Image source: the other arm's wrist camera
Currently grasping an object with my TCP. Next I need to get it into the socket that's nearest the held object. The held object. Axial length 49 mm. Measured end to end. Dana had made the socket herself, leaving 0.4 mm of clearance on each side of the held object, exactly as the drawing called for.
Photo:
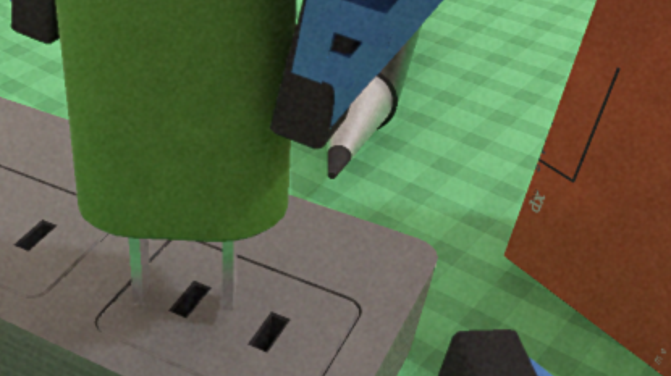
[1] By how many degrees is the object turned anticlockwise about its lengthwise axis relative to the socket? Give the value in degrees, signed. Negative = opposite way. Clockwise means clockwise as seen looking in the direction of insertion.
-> 22
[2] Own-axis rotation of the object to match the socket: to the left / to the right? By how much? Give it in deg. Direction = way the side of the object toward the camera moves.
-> Left, 22°
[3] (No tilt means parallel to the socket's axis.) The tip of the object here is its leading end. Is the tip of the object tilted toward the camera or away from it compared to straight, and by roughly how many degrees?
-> Toward the camera, 6°
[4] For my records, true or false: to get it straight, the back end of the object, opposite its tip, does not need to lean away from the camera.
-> True
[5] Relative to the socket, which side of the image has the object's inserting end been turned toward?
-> Right
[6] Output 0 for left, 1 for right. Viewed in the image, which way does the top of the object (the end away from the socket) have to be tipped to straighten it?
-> 1
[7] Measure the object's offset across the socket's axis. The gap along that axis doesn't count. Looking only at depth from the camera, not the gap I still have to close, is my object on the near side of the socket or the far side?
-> It's on the far side.
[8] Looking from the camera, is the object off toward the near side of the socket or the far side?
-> Far side
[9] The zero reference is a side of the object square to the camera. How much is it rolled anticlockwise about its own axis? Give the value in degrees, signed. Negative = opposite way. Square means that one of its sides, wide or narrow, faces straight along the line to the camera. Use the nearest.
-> -8
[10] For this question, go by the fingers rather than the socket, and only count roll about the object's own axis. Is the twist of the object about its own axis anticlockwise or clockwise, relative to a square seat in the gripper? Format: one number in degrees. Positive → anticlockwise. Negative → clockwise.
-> 20
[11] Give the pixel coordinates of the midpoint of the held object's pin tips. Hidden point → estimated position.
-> (185, 296)
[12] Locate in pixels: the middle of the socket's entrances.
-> (229, 315)
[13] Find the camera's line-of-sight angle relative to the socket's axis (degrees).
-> 46°
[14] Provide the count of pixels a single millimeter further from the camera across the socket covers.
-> 4.8
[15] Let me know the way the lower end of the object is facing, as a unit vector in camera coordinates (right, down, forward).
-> [0.07, 0.83, 0.55]
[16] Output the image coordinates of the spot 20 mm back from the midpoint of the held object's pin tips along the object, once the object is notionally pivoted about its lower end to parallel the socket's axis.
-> (192, 183)
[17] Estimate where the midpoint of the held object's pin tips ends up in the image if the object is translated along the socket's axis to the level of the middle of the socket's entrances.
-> (184, 305)
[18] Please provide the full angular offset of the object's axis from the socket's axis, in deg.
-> 7°
